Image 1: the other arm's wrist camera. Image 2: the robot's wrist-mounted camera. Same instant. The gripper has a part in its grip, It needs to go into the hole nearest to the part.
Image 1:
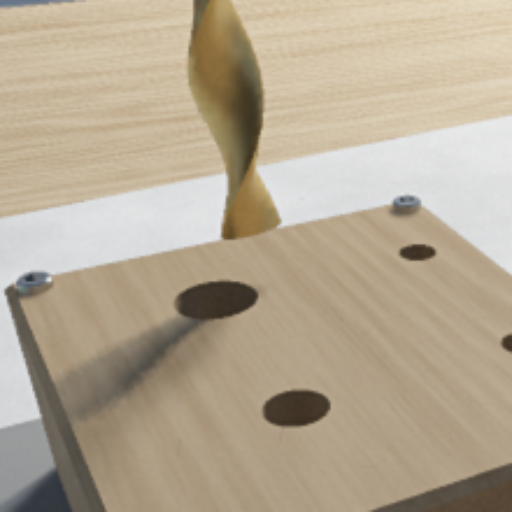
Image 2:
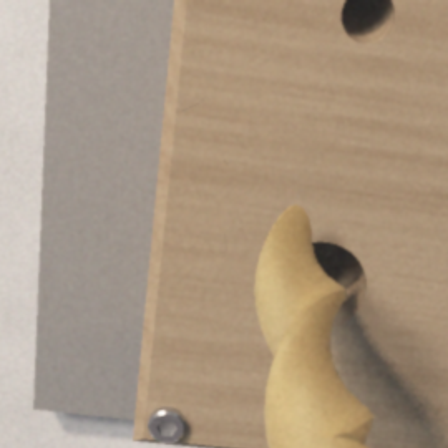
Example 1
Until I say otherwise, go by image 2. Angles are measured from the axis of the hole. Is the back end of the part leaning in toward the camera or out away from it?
away

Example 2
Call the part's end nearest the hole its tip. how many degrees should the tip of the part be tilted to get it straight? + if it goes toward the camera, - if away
-2°

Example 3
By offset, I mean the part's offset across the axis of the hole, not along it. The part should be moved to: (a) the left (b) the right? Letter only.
b

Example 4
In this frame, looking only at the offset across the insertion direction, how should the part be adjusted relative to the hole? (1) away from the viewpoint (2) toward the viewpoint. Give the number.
1

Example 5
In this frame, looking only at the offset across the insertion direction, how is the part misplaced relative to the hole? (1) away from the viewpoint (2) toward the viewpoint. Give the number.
2
